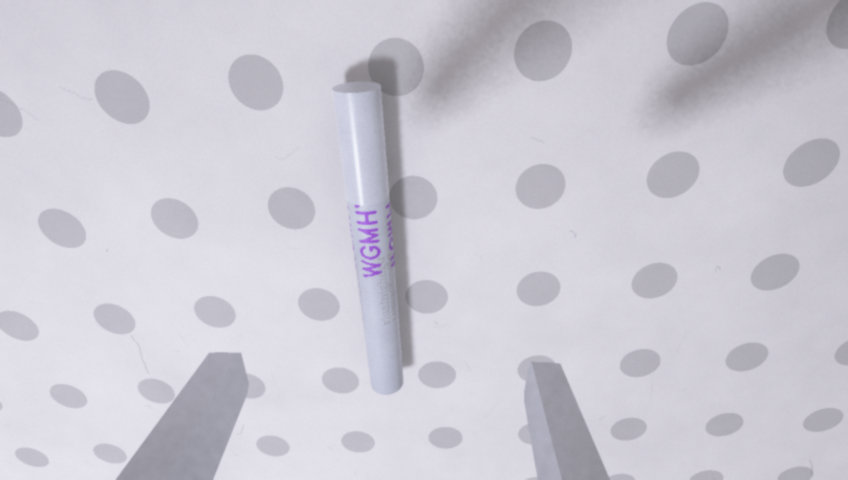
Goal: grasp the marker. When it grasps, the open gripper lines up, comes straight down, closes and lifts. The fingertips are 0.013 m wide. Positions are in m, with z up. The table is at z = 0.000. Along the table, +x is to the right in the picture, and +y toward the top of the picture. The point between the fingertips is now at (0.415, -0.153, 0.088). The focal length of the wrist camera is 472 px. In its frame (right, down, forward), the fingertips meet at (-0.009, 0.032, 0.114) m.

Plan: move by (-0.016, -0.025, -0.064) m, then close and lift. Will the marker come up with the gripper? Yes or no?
No

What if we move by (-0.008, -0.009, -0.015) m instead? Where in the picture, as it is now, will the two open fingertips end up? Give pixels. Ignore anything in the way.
(241, 350) and (484, 358)

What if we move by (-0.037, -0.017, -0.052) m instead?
(202, 291) and (392, 297)

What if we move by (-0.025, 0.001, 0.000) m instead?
(140, 362) and (421, 371)
